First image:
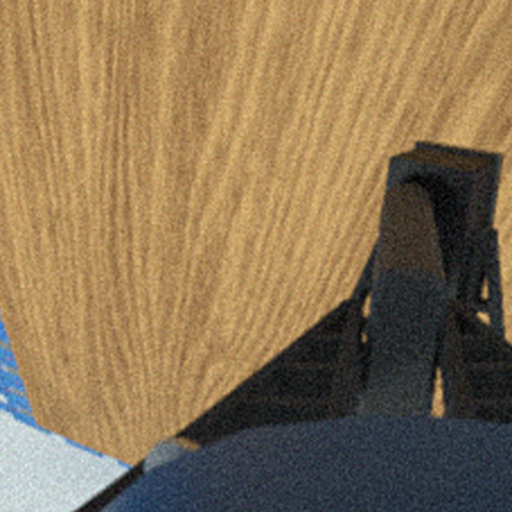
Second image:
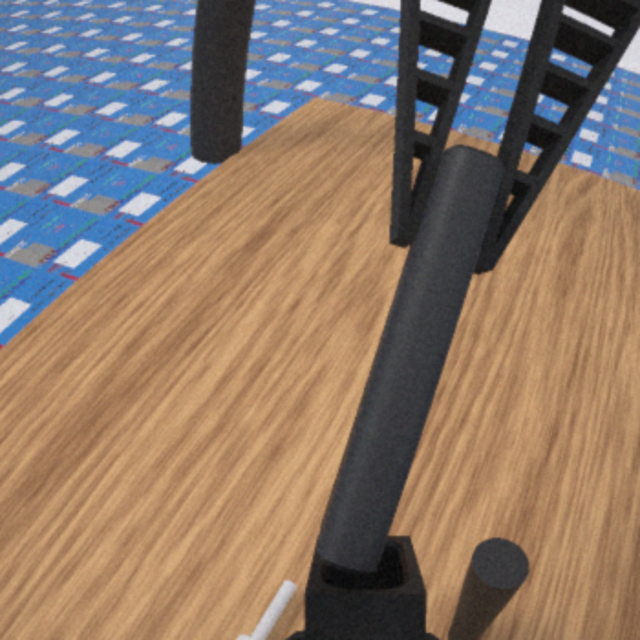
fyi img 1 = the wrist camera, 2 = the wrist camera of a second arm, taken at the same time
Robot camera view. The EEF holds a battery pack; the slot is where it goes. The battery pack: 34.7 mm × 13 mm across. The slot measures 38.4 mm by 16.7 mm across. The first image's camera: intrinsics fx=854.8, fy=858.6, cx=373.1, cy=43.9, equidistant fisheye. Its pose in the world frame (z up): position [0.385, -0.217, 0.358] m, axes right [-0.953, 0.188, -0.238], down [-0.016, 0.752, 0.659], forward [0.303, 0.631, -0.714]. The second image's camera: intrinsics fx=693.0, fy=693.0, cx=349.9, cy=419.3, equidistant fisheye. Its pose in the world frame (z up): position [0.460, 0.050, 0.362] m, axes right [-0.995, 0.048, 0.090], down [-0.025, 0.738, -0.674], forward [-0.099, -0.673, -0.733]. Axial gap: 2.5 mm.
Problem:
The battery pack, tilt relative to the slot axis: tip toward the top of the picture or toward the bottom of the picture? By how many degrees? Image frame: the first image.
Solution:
Up, 2 deg
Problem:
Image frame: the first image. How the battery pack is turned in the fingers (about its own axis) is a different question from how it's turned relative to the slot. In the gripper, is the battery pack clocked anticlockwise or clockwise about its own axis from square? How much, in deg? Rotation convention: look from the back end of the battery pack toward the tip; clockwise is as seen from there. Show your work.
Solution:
Across its tip, its midline runs from (382, 243) to (420, 247)
Square in the fingers, that would run from (382, 245) to (420, 245)
So it's rolled about 6° clockwise
Final answer: Clockwise, 6 deg
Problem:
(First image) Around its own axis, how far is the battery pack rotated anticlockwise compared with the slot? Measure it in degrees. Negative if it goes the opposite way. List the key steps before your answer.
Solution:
Across its tip, its midline runs from (382, 243) to (420, 247)
Matched to the slot, that would run from (382, 243) to (420, 248)
So it's rolled about 1° anticlockwise
Final answer: +1
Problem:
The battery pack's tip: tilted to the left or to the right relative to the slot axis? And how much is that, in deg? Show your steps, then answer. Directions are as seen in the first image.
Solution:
Tip at (401, 245)
50 mm back along its center line: (401, 300)
If it were straight, that would be at (333, 290)
The difference has a component of 64.6 px to the right
At about 4.42 px/mm, that's 64.6 / 4.42 = 14.6 mm
Its back end leans asin(14.6 / 50) = 17° that way, so its tip points to the left
Final answer: Left, 17 deg
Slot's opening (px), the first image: (419, 245)
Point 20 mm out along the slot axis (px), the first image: (398, 261)
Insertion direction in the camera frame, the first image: [0.32, 0.03, 0.95]
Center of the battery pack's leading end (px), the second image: (344, 550)
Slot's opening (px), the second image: (364, 560)
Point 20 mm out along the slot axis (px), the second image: (366, 473)
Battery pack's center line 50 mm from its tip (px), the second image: (414, 335)
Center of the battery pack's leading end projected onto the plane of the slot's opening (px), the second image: (344, 561)
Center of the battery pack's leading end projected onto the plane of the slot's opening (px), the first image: (404, 243)
